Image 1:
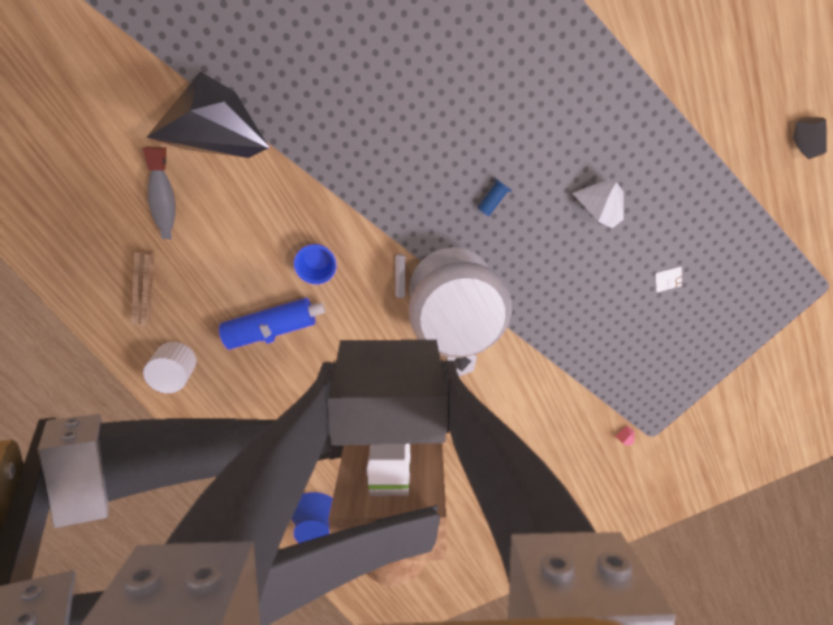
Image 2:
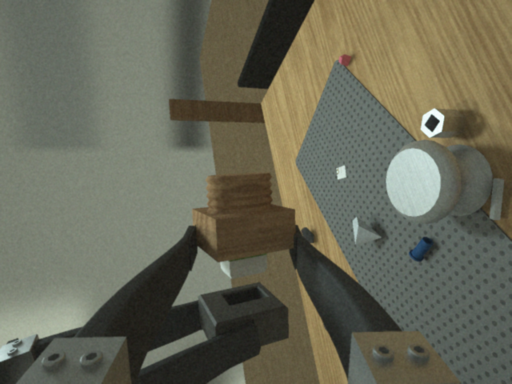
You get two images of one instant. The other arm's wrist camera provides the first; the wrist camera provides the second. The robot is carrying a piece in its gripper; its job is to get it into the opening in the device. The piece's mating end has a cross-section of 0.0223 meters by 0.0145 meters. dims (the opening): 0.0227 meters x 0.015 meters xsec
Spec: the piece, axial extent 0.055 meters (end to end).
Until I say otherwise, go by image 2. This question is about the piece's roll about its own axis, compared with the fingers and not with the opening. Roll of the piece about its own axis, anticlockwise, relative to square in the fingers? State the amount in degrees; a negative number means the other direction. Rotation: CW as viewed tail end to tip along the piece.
+24

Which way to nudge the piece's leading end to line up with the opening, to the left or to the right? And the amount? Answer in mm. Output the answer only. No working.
left, 0.3 mm

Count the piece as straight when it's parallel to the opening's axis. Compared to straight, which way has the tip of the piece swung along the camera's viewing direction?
Toward the camera

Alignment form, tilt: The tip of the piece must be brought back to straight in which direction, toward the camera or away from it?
The tip must be brought back 2° away from the camera.

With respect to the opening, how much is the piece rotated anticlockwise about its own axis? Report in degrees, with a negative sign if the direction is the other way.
+3

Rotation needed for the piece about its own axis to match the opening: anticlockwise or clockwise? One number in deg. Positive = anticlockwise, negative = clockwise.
-3

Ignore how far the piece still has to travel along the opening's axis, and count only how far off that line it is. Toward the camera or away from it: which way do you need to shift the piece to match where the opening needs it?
Away

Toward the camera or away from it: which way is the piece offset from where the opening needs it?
Toward
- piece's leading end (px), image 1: (388, 443)
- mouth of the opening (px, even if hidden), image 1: (401, 404)
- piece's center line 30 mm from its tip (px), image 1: (392, 503)
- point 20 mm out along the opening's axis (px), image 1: (401, 448)
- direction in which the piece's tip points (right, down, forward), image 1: [-0.02, -0.91, -0.40]
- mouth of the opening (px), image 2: (244, 295)
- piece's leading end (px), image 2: (243, 272)
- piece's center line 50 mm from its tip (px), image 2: (239, 184)
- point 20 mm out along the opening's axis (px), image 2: (242, 262)
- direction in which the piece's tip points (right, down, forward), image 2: [0.04, 0.99, 0.10]
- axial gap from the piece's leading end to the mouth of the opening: 16.2 mm
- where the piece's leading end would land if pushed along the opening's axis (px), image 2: (245, 299)
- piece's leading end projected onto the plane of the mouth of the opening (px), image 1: (388, 406)
